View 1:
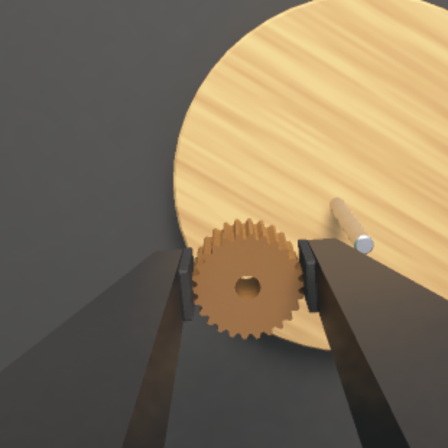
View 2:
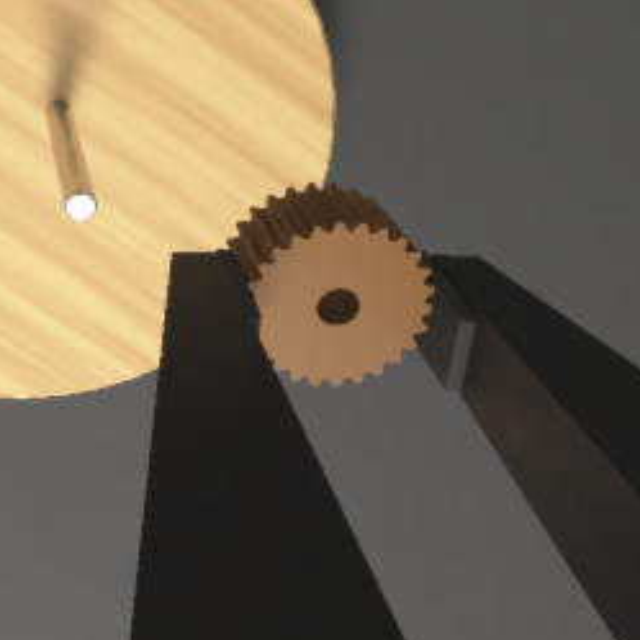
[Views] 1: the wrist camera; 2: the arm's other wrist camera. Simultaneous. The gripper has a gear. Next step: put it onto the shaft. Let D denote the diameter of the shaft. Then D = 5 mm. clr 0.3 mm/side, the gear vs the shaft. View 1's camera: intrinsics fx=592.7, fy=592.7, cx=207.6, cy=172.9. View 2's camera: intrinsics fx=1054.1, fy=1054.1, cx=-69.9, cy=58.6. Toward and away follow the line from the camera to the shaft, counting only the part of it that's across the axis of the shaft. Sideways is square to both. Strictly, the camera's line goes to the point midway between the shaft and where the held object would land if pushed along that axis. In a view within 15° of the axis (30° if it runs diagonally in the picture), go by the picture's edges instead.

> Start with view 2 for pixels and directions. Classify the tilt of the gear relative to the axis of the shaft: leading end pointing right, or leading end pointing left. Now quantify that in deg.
0°
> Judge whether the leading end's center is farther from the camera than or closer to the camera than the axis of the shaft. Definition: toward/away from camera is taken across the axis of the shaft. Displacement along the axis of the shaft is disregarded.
Farther
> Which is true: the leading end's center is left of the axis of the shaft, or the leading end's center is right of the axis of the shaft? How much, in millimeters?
Right, 27 mm
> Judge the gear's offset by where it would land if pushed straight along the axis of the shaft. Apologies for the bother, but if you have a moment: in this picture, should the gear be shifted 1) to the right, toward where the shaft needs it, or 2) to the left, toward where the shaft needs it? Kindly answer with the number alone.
2
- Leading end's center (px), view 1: (246, 267)
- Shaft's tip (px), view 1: (364, 245)
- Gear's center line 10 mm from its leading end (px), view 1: (247, 284)
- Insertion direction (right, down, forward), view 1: [0.03, -0.22, 0.98]
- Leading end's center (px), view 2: (310, 261)
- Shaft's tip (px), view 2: (81, 207)
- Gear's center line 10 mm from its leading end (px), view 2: (334, 300)
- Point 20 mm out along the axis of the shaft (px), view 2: (97, 275)
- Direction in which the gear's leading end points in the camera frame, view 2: [0.02, -0.33, 0.94]
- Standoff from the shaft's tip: 13 mm
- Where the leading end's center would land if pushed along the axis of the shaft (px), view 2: (283, 218)
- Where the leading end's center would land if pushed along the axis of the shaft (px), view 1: (244, 249)
